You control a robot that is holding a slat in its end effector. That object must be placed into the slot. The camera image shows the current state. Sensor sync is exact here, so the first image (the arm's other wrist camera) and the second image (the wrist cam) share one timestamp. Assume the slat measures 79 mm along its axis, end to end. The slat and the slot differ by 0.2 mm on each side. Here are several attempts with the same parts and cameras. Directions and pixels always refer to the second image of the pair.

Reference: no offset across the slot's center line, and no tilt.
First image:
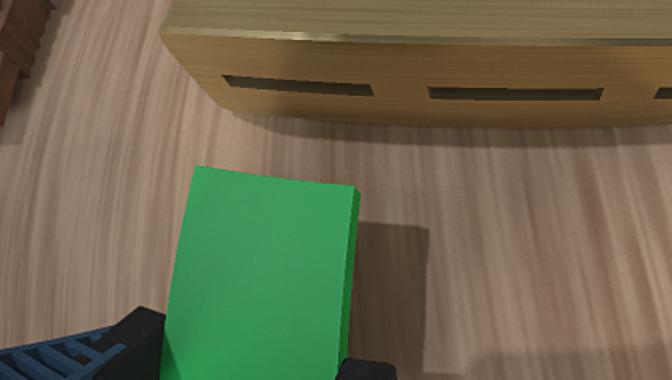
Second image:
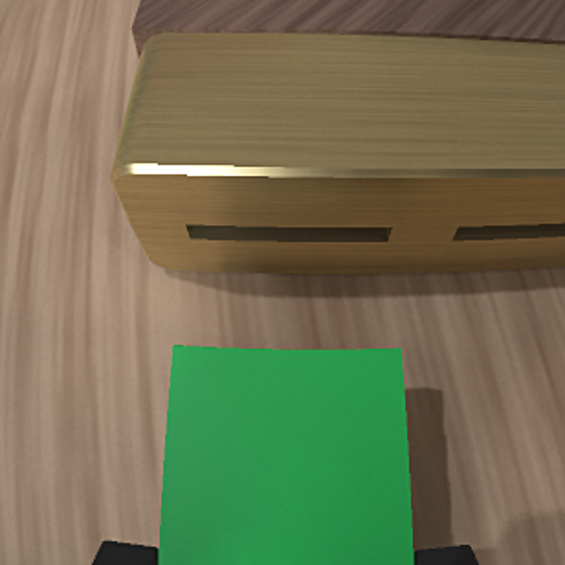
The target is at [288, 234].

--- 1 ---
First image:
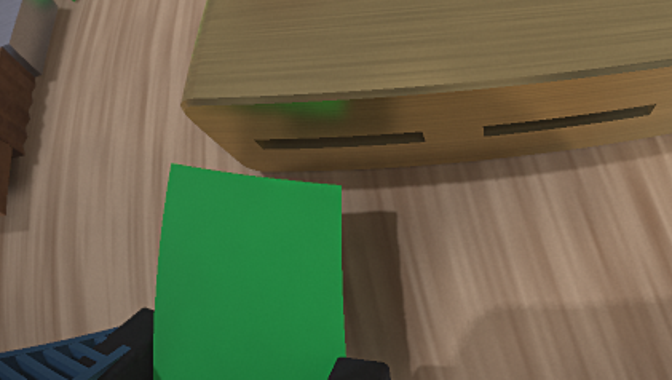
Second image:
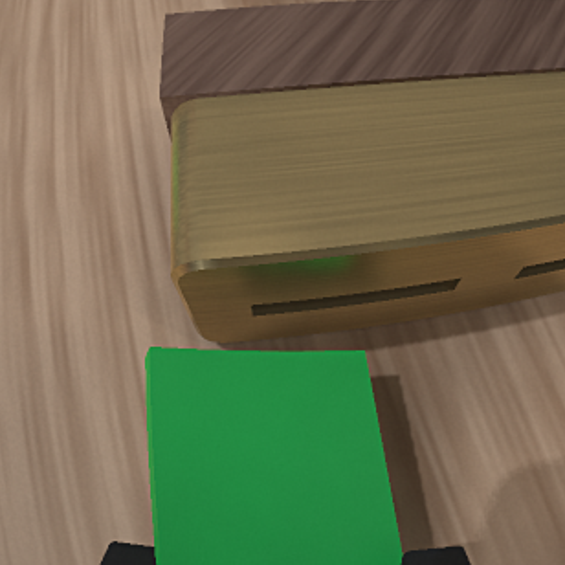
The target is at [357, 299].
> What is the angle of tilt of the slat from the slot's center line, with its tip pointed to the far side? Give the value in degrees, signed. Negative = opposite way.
2
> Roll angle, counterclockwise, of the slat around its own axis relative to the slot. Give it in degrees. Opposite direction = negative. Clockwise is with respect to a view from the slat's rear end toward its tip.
-20
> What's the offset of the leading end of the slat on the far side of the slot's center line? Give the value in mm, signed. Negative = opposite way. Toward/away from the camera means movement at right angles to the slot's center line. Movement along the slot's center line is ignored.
-2.1
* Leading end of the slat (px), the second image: [258, 355]

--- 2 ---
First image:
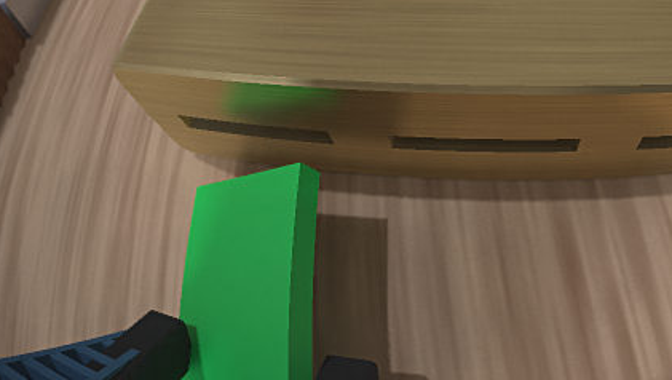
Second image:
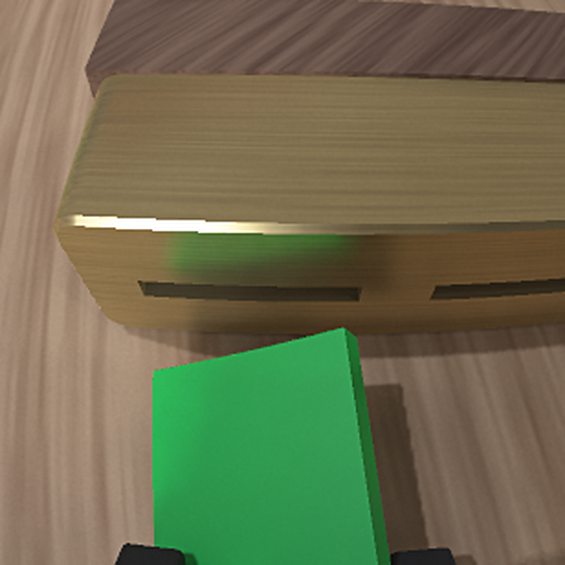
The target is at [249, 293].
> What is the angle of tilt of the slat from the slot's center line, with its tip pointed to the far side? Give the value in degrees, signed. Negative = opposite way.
0
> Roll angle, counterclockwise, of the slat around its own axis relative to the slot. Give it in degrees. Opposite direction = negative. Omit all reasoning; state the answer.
27
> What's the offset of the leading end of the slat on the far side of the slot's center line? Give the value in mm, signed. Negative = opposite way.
6.5
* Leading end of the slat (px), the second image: [248, 356]

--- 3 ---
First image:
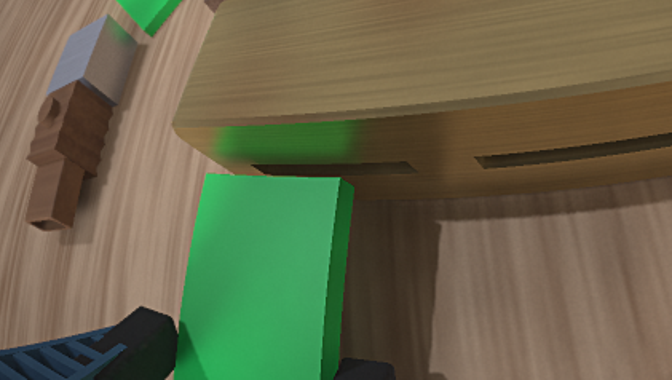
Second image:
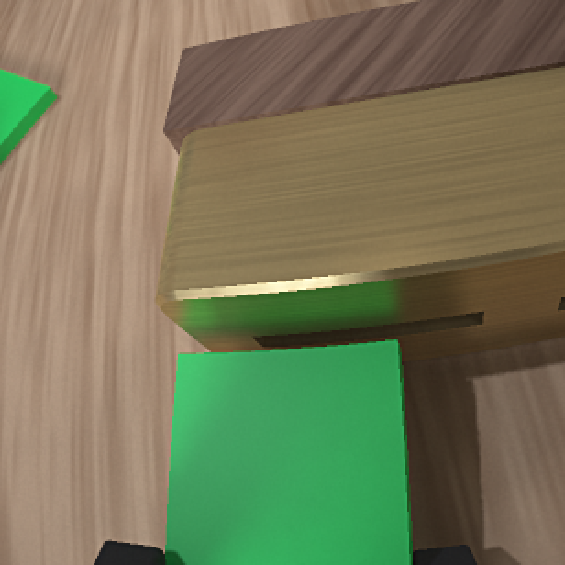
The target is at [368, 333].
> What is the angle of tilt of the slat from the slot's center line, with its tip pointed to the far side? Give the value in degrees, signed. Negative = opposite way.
-3
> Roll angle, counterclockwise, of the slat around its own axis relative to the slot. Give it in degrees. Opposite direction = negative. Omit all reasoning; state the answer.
-1
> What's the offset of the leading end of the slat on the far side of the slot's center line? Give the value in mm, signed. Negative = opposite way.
3.5
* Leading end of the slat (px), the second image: [286, 353]

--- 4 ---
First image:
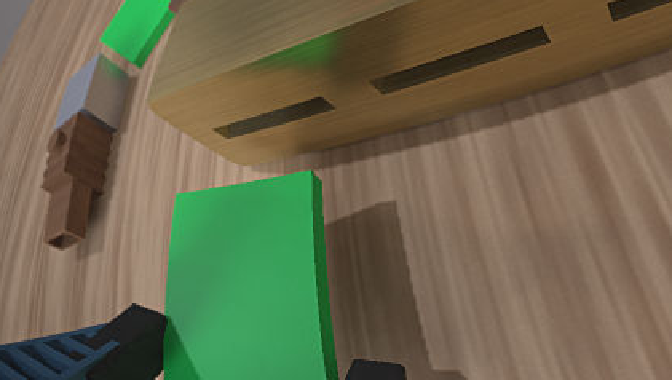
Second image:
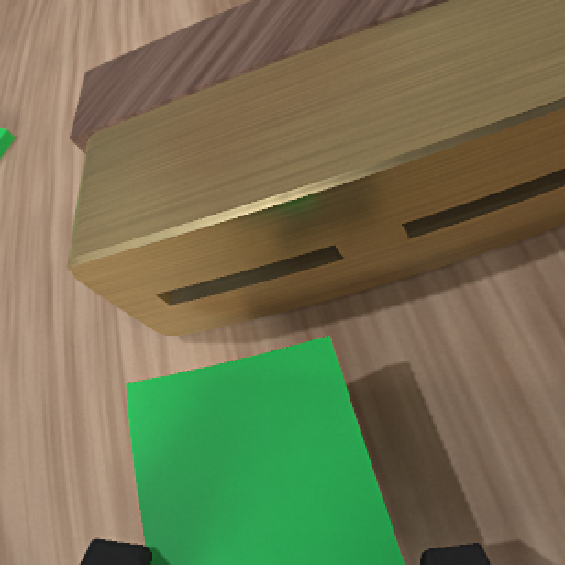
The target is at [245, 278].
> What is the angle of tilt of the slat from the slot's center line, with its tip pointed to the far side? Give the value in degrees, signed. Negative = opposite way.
6
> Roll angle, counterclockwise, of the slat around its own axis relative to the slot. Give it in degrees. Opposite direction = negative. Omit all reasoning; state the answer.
-14
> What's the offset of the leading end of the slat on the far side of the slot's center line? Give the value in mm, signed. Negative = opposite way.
1.6
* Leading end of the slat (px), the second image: [229, 367]

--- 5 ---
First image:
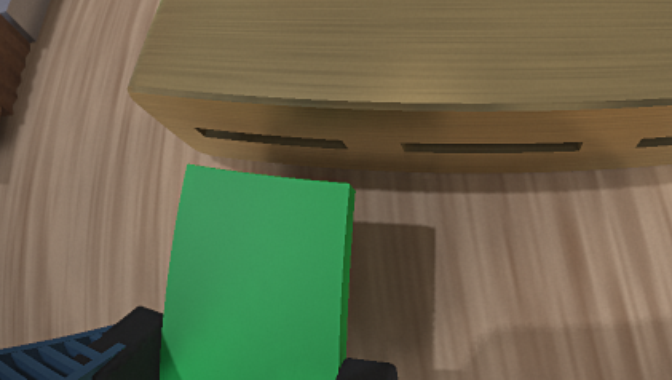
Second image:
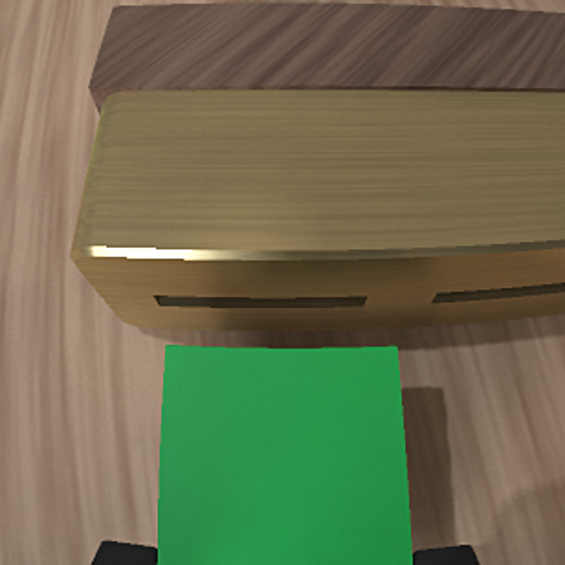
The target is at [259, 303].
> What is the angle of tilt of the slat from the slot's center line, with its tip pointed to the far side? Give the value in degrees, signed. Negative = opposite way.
-1
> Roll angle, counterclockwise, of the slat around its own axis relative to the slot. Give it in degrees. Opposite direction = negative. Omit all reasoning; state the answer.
-2
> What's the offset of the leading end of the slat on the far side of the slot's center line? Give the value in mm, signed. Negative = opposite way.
-4.5
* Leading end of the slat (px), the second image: [281, 351]
